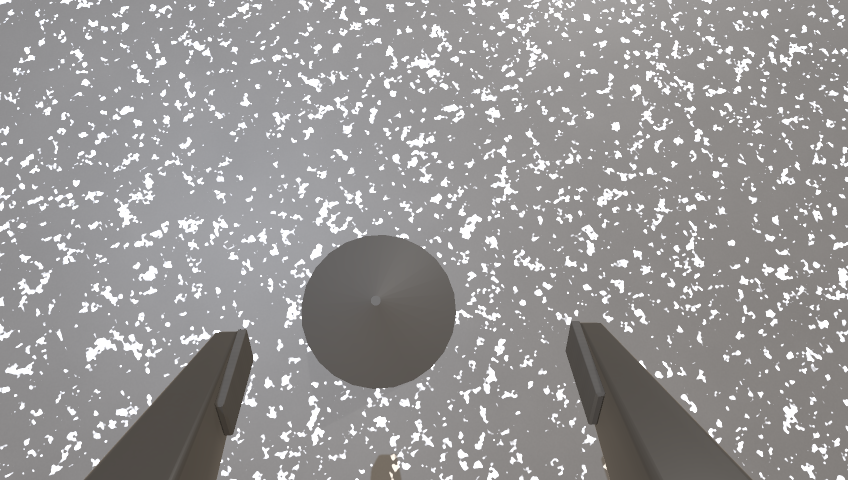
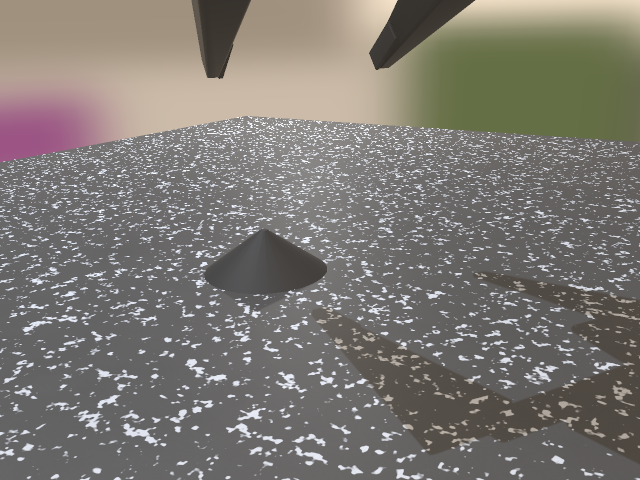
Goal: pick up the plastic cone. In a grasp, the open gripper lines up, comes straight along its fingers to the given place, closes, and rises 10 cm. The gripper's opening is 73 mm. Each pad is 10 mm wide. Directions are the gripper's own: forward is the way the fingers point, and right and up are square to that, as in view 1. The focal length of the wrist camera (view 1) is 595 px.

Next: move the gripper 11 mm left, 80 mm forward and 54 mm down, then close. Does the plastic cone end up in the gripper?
No.
